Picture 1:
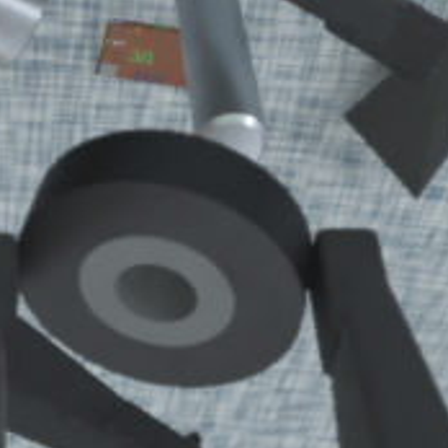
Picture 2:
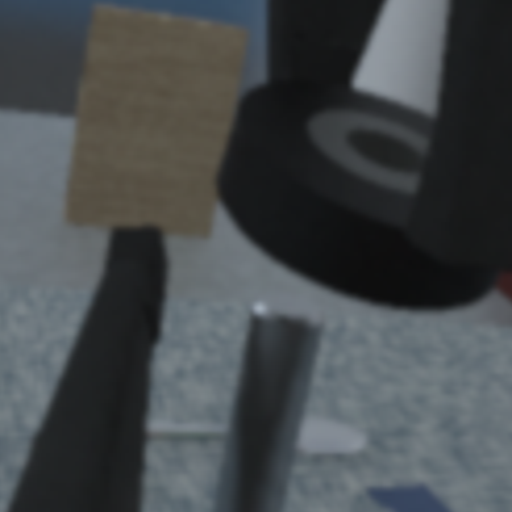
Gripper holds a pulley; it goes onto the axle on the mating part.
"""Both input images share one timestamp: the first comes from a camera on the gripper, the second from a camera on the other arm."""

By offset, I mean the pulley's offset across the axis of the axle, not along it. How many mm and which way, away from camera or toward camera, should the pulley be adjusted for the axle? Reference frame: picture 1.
1.0 mm toward the camera.
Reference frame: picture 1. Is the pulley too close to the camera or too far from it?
Too far
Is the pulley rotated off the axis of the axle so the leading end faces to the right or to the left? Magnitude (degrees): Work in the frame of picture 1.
15° right
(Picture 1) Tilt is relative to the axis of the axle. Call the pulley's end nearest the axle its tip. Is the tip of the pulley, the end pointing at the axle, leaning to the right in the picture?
Yes
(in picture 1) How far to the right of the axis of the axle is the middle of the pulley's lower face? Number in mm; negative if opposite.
-8.9
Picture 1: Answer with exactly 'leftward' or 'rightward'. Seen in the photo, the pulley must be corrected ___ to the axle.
rightward
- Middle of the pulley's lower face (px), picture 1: (172, 235)
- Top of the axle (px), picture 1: (232, 146)
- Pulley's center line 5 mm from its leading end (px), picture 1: (164, 264)
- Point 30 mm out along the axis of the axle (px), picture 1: (258, 320)
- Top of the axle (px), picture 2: (290, 305)
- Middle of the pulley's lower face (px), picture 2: (358, 223)
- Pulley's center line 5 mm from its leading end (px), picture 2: (372, 187)
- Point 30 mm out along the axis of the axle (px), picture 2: (338, 74)
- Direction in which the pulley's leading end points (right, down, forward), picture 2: [-0.31, 0.77, 0.56]
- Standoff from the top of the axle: 14.0 mm
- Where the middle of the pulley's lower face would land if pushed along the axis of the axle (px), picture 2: (333, 333)
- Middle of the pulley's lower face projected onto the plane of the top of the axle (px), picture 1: (165, 160)
